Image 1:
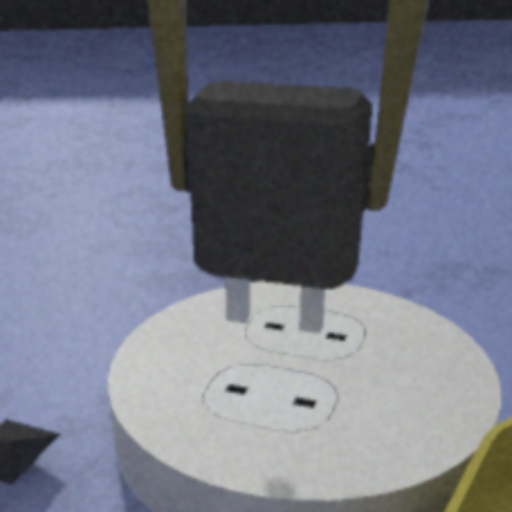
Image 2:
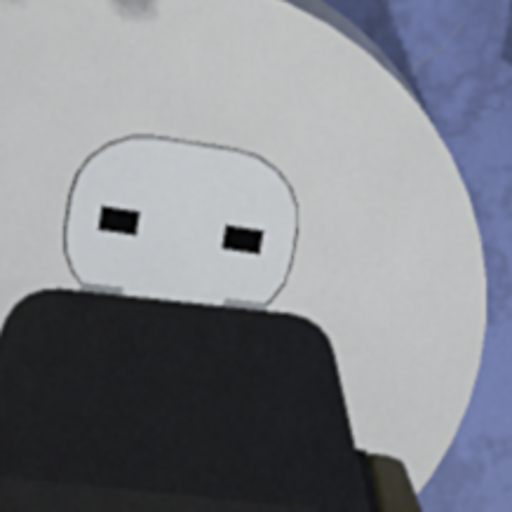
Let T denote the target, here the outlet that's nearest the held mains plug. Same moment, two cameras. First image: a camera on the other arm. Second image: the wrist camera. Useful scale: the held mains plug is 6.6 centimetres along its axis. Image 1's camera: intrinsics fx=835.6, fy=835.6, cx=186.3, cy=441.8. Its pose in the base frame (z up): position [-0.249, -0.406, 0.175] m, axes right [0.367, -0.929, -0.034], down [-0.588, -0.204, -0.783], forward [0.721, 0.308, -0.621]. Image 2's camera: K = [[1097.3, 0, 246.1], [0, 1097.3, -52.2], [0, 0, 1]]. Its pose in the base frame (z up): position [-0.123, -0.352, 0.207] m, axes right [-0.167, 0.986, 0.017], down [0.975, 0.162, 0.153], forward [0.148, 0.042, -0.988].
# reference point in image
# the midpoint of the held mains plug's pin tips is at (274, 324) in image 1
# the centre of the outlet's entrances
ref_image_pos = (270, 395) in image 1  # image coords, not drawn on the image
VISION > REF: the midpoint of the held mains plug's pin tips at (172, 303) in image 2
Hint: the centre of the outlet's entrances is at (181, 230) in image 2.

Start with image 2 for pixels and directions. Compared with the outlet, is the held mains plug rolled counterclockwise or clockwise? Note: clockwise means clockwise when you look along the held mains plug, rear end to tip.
Counterclockwise

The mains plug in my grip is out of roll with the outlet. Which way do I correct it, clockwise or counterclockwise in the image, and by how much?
Clockwise, by 2°.

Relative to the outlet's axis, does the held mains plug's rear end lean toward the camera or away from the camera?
Toward

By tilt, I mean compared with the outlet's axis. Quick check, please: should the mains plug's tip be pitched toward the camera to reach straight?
Yes

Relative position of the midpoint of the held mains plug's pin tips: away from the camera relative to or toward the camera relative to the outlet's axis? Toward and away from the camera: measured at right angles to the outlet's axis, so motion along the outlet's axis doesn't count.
Away

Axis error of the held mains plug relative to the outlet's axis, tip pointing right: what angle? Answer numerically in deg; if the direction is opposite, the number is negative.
0

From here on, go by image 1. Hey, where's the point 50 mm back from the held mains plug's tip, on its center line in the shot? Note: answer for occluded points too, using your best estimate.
(277, 157)

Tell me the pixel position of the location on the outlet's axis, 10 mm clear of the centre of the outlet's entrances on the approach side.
(271, 368)

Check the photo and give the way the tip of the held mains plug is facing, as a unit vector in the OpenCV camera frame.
[0.05, 0.76, 0.64]

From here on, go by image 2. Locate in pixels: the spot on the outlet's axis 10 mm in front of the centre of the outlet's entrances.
(178, 254)

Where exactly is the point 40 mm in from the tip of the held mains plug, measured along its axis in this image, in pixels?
(159, 453)

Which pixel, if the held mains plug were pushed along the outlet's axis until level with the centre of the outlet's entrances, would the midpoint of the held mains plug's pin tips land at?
(179, 237)

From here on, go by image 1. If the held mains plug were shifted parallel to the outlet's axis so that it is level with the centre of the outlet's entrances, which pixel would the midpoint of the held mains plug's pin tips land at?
(271, 393)

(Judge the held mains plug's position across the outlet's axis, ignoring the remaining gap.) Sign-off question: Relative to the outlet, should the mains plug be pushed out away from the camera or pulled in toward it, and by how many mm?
In toward the camera, 1.3 mm

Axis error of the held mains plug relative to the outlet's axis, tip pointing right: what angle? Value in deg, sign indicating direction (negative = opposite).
1

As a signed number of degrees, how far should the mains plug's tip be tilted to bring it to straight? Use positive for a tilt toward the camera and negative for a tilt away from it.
+2°

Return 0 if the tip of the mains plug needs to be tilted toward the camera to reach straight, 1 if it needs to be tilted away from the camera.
0
